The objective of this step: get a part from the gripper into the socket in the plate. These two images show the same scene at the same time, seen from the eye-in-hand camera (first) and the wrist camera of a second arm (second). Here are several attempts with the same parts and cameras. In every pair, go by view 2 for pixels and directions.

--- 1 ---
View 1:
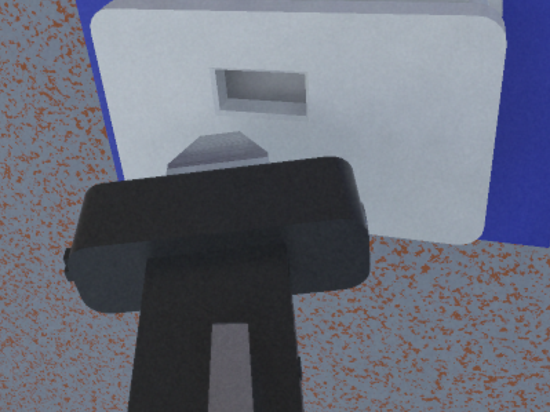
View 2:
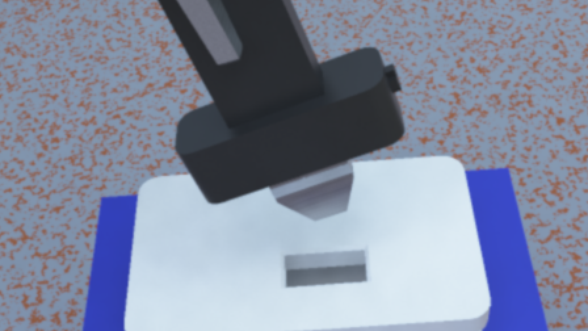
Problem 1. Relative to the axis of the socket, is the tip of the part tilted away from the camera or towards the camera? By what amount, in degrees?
6° towards
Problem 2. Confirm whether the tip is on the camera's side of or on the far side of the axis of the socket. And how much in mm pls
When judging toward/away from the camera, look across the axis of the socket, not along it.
0.2 mm to the camera's side
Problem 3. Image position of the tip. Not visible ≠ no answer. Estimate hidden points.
x=330, y=211
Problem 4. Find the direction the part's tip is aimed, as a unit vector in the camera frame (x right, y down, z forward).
[0.36, 0.64, 0.68]

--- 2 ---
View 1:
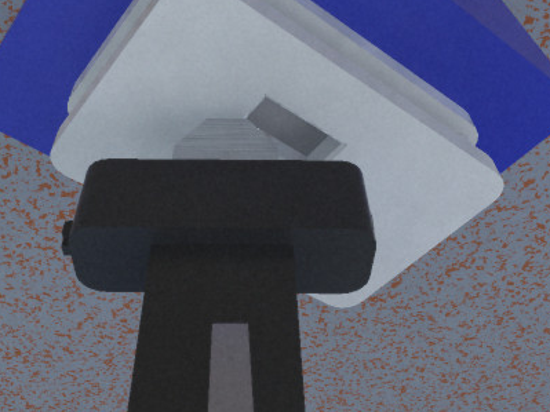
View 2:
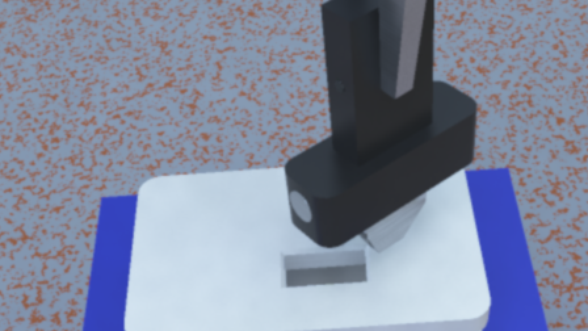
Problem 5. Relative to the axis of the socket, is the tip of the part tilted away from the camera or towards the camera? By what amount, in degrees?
4° towards
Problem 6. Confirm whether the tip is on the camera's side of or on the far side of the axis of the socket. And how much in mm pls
1.6 mm to the far side
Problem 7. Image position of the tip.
x=386, y=241
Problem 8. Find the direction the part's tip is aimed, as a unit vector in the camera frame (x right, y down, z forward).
[0.08, 0.66, 0.75]

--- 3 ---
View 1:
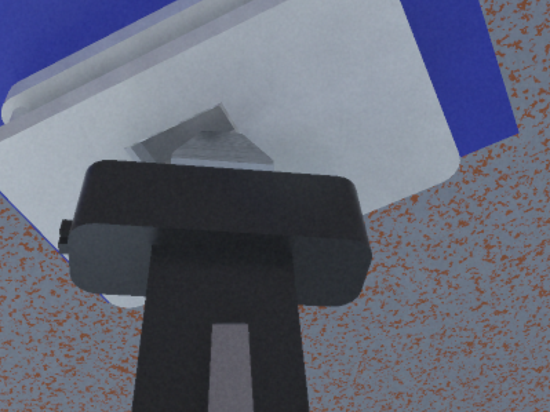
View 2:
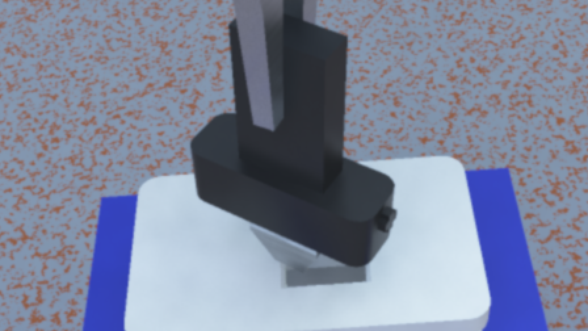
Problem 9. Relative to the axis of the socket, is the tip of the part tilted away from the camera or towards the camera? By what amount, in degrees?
0°
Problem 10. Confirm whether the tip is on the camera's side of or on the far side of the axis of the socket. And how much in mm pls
0.0 mm
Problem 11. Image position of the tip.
x=292, y=261
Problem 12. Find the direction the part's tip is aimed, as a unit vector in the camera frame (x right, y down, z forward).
[-0.01, 0.62, 0.78]
